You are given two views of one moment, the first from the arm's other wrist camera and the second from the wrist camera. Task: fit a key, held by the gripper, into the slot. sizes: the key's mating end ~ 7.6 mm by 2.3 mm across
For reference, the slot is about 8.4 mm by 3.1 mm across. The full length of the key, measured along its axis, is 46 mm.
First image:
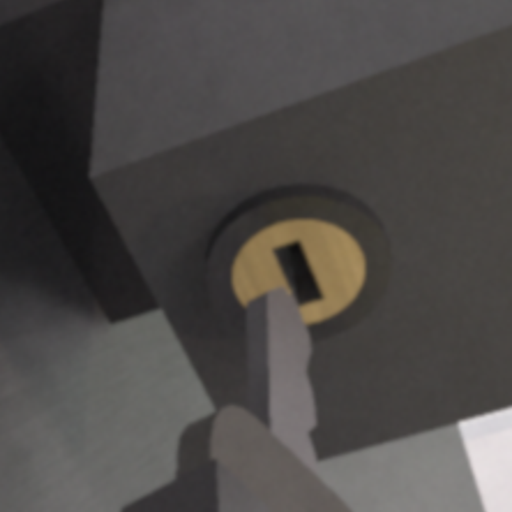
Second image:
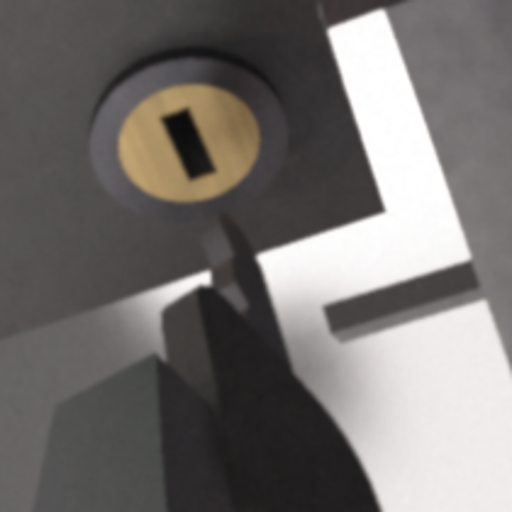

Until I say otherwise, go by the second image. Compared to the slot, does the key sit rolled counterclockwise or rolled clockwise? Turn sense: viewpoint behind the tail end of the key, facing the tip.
counterclockwise
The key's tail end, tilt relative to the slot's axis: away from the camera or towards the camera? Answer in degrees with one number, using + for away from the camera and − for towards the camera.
-5
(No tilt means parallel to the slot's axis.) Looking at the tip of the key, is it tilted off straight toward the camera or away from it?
Away
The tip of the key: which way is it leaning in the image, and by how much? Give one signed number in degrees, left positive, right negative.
3°
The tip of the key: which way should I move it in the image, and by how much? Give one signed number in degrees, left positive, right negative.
-3°
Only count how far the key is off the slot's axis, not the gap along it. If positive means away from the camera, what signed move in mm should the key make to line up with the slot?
-4.1 mm
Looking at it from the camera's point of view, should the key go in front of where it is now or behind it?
front
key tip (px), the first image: (279, 297)
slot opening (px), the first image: (298, 273)
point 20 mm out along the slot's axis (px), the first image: (316, 409)
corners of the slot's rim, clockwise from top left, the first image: (271, 248), (299, 238), (325, 298), (297, 307)
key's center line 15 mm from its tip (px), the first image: (282, 417)
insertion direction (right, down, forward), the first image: [0.02, -0.67, 0.74]
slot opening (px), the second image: (188, 144)
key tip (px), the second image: (224, 227)
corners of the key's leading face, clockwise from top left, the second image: (207, 226), (227, 213), (241, 228), (221, 241)
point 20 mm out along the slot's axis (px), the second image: (207, 277)
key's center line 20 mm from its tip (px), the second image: (260, 361)
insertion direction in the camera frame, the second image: [-0.01, -0.63, 0.78]
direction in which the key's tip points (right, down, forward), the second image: [-0.05, -0.56, 0.83]
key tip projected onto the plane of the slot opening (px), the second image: (215, 175)
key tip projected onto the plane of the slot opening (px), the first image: (273, 245)
